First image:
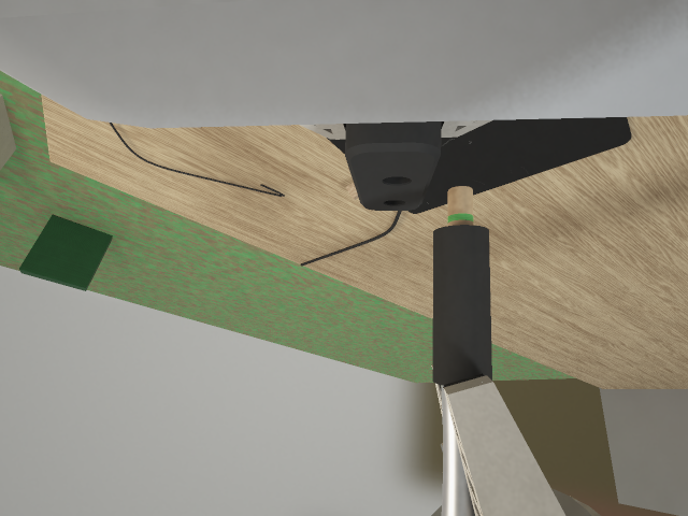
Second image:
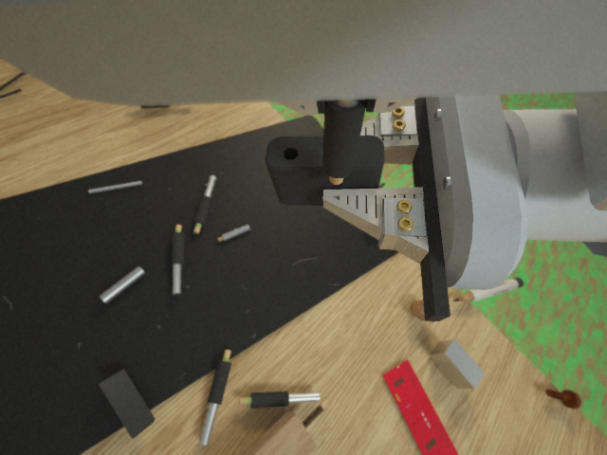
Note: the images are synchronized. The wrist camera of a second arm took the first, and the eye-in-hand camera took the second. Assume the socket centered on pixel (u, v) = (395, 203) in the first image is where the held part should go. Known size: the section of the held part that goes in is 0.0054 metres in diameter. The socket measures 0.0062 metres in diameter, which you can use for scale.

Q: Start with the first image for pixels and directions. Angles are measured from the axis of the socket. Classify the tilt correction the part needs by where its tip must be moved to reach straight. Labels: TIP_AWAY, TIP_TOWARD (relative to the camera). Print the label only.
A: TIP_TOWARD
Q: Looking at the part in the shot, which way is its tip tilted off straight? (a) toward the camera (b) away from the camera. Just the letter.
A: b
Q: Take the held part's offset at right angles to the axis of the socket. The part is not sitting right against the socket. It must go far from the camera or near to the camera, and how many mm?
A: Far from the camera, by 18.8 mm.
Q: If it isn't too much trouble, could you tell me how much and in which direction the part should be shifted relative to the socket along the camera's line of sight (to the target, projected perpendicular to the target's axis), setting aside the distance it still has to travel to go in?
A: 18.8 mm away from the camera
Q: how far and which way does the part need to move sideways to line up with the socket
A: 16.1 mm left
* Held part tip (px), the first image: (460, 190)
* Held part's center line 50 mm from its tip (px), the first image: (462, 424)
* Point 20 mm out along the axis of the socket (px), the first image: (393, 272)
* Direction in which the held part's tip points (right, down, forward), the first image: [0.04, -0.99, 0.16]
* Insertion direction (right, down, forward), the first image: [0.04, -1.00, 0.08]
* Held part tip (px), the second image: (336, 179)
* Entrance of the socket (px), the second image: (290, 153)
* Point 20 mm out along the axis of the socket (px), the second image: (282, 120)
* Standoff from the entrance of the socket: 1.9 mm
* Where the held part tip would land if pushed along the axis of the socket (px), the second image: (336, 181)
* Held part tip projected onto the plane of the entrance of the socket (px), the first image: (460, 182)
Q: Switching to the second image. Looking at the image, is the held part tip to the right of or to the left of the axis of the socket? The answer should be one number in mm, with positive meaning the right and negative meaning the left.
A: +17.4
